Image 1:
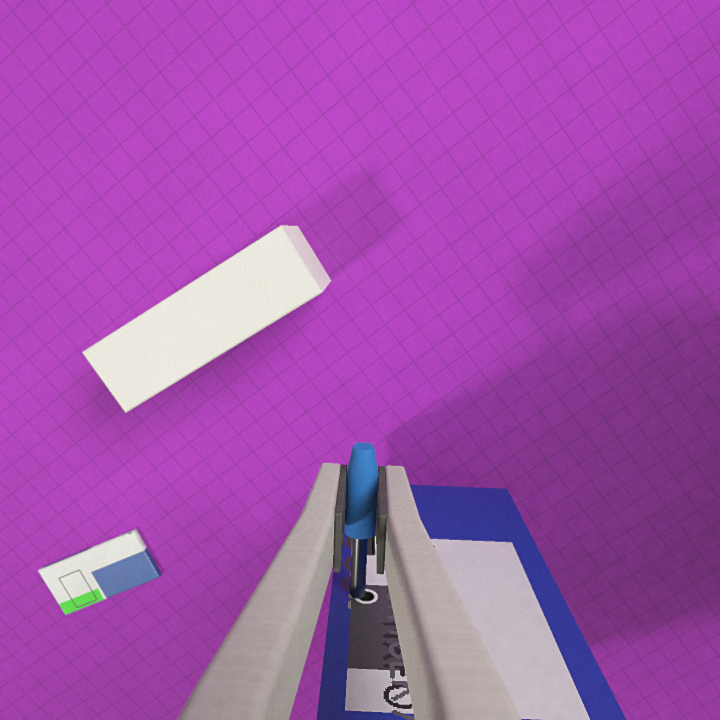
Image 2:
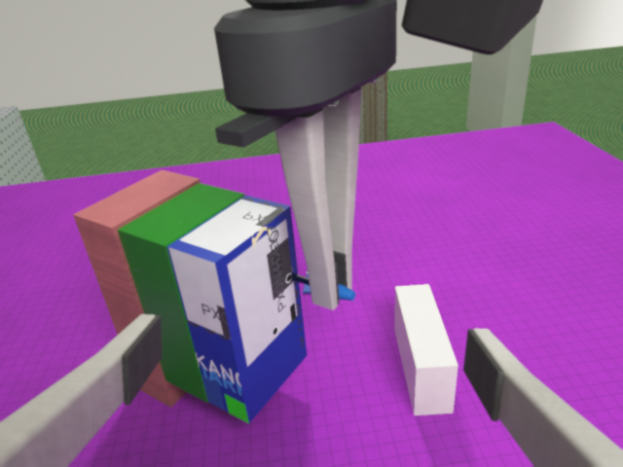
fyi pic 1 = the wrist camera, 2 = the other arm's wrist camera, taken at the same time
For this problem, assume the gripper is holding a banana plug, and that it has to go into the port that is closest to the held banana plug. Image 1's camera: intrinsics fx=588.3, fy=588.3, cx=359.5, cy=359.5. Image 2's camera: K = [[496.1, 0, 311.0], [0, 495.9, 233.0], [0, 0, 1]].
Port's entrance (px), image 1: (365, 596)
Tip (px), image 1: (357, 595)
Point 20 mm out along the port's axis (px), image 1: (369, 524)
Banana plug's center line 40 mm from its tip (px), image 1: (363, 447)
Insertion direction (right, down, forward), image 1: [-0.04, 0.97, 0.22]
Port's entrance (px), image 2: (288, 278)
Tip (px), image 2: (291, 276)
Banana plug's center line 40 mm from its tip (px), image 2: (353, 296)
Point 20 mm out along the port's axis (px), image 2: (318, 287)
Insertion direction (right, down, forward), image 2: [-0.84, -0.22, 0.50]
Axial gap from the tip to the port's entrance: 0.2 mm
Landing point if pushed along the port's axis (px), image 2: (291, 276)
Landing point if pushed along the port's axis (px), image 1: (357, 596)
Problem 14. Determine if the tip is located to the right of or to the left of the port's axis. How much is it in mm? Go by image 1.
Left, 2.2 mm
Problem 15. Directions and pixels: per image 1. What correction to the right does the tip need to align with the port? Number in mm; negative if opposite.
2.2
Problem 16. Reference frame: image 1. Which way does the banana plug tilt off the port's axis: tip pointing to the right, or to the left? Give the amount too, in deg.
0°
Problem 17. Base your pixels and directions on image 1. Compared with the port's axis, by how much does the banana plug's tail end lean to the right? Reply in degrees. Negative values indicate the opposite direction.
0
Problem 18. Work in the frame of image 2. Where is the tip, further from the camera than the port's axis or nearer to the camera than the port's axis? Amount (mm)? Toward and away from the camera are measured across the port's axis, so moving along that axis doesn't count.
Further, 1.6 mm
